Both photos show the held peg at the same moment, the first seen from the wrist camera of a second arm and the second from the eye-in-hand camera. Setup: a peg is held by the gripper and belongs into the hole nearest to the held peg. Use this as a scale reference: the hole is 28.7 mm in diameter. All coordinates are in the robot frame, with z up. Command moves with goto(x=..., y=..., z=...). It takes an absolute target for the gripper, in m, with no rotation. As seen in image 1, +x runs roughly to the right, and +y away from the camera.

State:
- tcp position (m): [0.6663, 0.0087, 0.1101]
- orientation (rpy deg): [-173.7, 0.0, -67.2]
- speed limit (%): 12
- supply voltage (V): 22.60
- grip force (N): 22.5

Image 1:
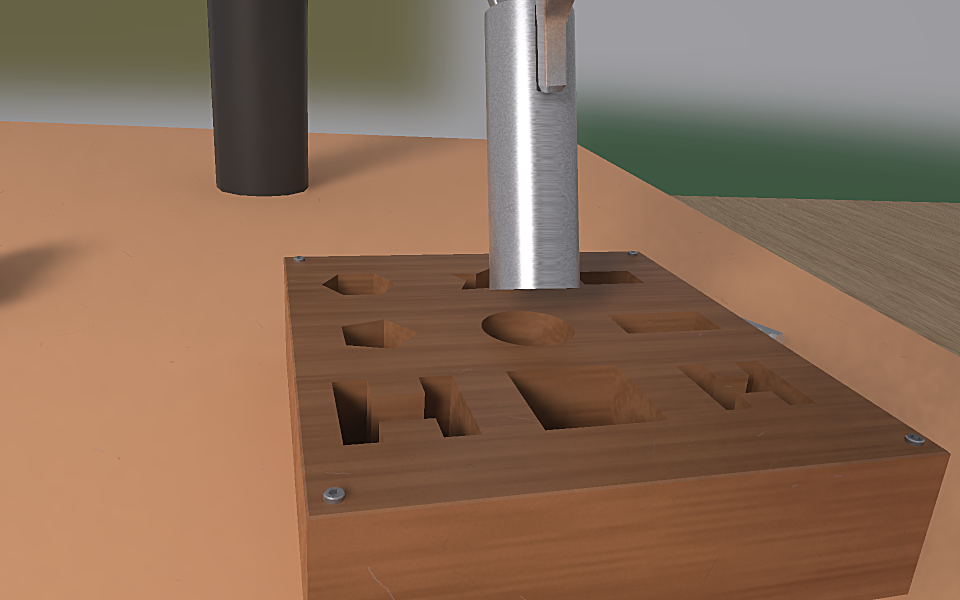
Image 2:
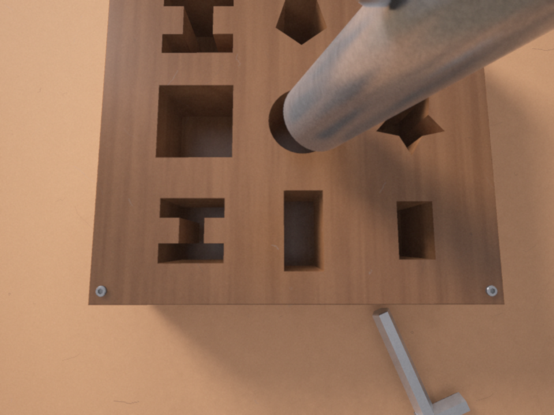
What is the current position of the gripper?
[0.6663, 0.0087, 0.1101]
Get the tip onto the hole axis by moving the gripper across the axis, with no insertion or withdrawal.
goto(x=0.6655, y=0.0033, z=0.1101)
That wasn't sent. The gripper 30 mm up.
goto(x=0.6663, y=0.0087, z=0.1401)
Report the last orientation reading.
[-173.7, 0.0, -67.2]
